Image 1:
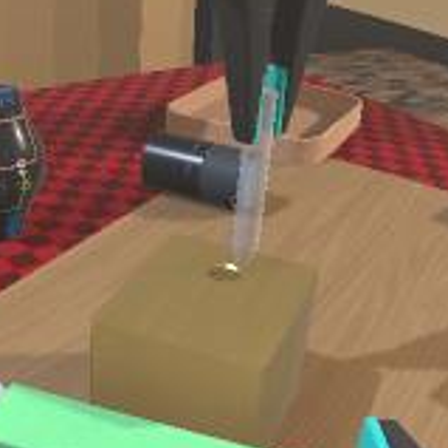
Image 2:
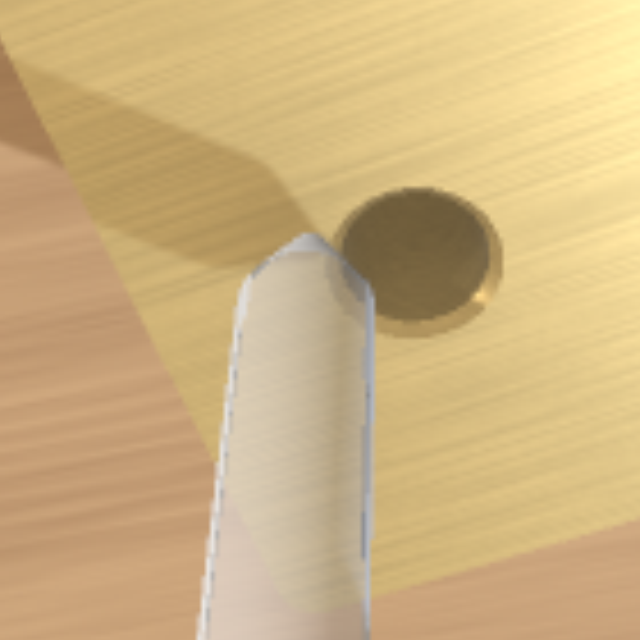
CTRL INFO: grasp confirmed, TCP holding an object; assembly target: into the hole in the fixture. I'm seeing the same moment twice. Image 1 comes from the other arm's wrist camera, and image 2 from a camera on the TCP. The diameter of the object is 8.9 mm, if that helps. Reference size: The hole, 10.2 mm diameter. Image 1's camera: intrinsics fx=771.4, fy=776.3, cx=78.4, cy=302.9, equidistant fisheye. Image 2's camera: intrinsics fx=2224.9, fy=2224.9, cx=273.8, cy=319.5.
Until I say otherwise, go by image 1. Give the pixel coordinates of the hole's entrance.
(224, 272)
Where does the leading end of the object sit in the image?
(241, 266)
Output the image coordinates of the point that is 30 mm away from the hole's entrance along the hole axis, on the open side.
(232, 188)
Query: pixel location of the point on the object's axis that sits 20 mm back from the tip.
(248, 211)
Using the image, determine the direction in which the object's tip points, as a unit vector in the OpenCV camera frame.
[-0.03, 0.86, 0.50]
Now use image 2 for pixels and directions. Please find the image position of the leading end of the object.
(310, 246)
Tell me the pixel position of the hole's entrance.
(415, 264)
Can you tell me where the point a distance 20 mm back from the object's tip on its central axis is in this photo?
(298, 418)
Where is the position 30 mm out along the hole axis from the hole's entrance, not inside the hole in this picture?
(439, 541)
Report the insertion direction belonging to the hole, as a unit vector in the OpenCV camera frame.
[0.01, -0.54, 0.84]
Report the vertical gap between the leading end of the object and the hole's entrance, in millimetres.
0.2
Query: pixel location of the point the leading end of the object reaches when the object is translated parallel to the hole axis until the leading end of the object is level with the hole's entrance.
(310, 245)
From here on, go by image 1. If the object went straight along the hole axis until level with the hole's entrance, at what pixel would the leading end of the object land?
(241, 267)
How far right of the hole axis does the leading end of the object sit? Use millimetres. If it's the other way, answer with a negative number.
5.5
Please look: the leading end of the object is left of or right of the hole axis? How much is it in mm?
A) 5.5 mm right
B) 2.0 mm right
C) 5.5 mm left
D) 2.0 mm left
A
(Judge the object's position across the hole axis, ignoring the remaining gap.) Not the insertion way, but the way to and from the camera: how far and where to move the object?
4.7 mm closer to the camera
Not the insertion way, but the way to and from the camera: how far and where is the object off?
4.7 mm too far from the camera
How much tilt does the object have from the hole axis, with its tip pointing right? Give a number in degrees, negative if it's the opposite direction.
-1
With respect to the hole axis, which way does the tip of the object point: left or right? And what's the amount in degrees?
1° left
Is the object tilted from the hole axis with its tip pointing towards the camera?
yes
